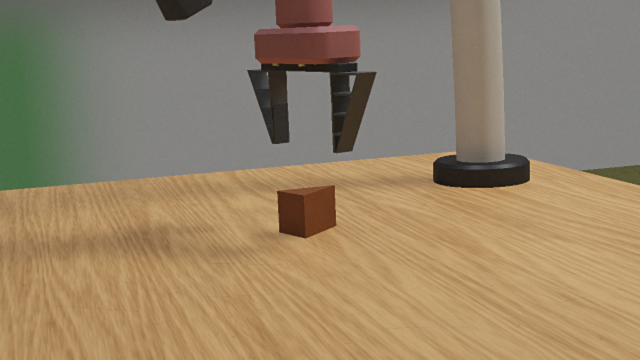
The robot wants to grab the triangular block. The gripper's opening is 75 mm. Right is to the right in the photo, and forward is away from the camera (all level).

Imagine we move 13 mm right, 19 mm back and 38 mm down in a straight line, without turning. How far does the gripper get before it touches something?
About 38 mm
